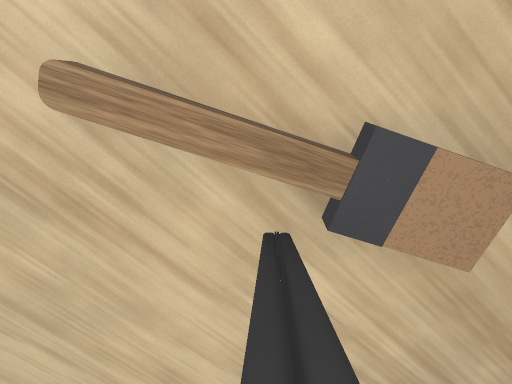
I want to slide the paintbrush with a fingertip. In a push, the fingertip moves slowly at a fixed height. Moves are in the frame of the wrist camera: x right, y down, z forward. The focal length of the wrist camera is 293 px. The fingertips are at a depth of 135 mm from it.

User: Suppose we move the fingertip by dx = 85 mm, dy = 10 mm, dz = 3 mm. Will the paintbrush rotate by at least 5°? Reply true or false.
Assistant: false
